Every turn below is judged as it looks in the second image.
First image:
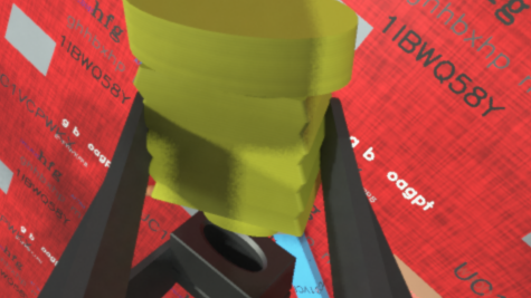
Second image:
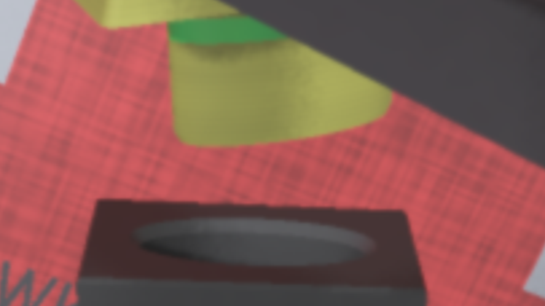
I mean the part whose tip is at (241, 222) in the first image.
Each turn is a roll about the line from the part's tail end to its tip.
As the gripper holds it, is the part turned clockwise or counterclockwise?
Clockwise
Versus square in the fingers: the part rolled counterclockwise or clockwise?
Clockwise
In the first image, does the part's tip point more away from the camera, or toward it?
Away
